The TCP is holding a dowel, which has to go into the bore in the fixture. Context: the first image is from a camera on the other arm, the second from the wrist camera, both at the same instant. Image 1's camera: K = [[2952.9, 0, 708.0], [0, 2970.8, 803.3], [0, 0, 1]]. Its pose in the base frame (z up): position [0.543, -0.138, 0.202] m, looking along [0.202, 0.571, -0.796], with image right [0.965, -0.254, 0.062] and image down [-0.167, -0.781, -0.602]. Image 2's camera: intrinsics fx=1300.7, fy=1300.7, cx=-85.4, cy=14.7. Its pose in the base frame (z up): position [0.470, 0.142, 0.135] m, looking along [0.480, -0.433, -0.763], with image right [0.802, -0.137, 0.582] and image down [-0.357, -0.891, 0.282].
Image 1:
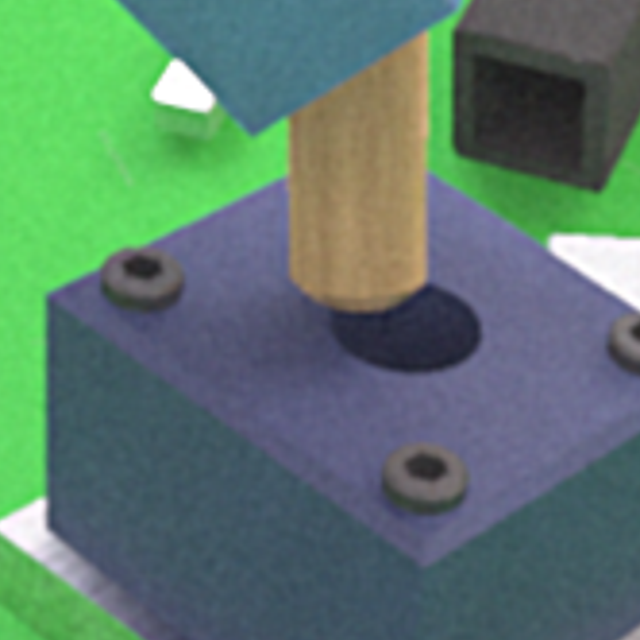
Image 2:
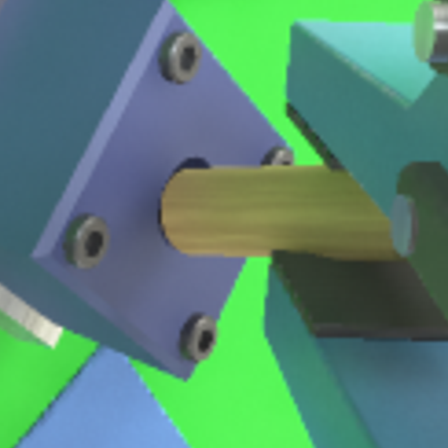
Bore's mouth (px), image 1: [406, 325]
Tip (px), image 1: [358, 292]
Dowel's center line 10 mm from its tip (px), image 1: [357, 173]
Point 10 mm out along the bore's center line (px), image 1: [417, 225]
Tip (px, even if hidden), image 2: [183, 211]
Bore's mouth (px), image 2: [187, 203]
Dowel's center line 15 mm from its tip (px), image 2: [272, 211]
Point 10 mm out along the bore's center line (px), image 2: [251, 223]
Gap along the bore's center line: 2.3 mm
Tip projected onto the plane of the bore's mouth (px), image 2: [168, 207]
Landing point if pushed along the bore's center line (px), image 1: [355, 315]
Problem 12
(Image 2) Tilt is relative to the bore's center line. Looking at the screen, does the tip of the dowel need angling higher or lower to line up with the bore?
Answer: Higher
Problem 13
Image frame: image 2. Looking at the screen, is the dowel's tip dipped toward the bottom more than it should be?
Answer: Yes
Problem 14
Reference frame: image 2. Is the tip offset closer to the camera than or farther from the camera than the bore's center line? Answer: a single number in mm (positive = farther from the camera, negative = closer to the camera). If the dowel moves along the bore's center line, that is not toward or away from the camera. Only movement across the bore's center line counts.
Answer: -4.0
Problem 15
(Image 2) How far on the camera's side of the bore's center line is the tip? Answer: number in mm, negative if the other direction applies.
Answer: 4.0
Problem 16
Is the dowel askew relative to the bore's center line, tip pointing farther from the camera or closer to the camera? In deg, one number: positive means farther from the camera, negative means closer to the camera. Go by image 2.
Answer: 12
